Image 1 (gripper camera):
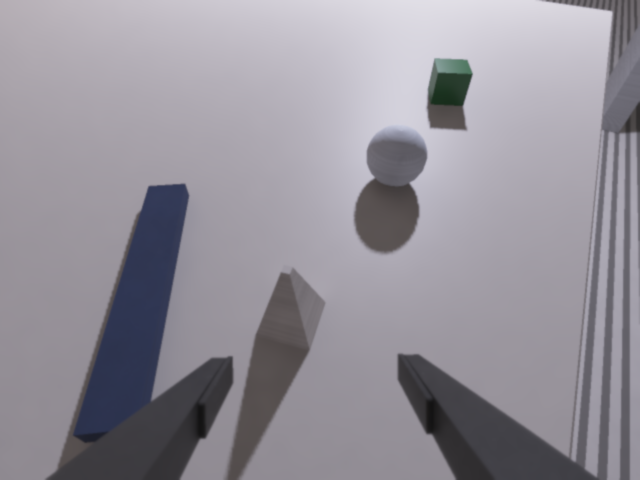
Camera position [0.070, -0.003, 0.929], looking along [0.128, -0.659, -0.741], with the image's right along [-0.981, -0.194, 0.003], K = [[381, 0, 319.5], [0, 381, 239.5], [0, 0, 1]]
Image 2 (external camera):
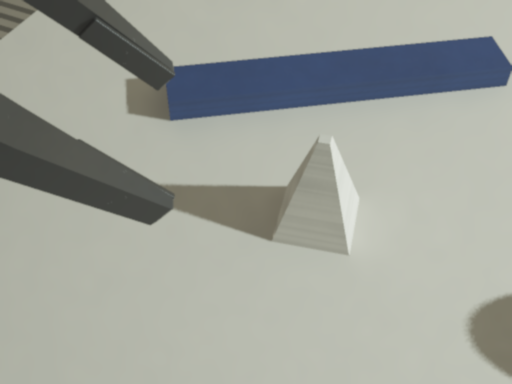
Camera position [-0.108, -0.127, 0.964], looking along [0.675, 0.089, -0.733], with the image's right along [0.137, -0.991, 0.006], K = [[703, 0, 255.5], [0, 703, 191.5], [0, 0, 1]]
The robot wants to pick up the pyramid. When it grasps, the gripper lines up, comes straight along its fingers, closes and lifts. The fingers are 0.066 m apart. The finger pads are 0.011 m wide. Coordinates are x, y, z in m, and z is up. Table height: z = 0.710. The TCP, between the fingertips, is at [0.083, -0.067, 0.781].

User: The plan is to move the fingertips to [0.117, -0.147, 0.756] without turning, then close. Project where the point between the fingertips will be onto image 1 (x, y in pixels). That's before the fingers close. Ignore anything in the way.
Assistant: [288, 247]

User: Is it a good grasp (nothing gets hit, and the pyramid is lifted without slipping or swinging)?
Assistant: No

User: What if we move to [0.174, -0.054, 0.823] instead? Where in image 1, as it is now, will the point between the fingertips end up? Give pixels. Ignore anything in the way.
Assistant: [39, 300]

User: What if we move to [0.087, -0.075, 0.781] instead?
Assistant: [311, 346]
